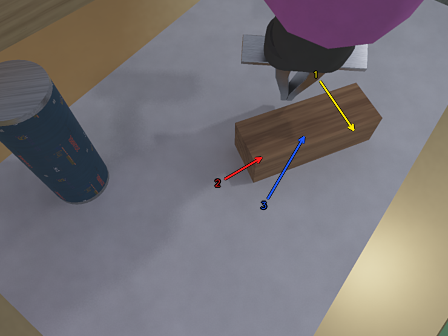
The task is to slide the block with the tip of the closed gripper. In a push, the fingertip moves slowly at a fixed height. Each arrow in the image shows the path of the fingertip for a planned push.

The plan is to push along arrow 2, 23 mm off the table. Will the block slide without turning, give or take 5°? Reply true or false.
true
